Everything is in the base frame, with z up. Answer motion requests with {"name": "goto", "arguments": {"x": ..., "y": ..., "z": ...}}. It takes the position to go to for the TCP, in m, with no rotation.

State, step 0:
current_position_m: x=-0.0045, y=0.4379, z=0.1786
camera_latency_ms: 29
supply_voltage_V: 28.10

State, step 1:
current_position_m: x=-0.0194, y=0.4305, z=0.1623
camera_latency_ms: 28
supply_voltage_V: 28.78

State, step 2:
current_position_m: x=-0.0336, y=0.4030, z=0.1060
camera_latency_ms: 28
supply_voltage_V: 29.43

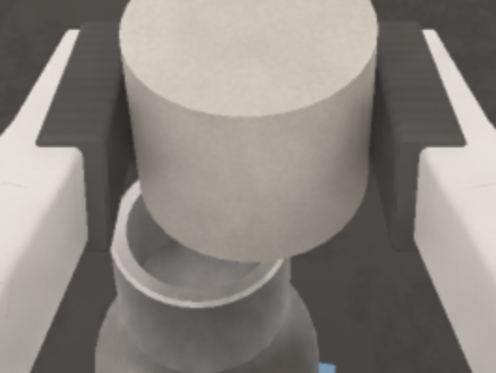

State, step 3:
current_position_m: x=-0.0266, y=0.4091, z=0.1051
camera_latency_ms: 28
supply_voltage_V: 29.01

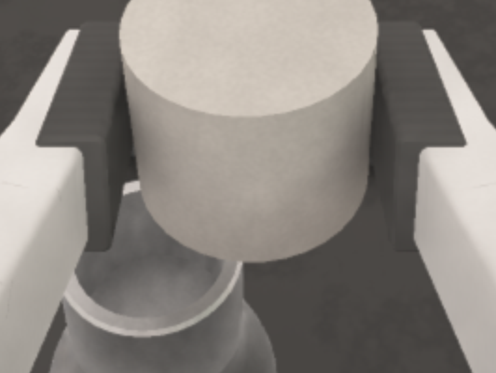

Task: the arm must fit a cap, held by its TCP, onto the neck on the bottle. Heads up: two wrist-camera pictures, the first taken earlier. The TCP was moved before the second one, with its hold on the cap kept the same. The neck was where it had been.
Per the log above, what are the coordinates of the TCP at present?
x=-0.0266, y=0.4091, z=0.1051
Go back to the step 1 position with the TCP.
{"name": "goto", "arguments": {"x": -0.0194, "y": 0.4305, "z": 0.1623}}
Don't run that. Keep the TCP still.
{"name": "goto", "arguments": {"x": -0.0266, "y": 0.4091, "z": 0.1051}}
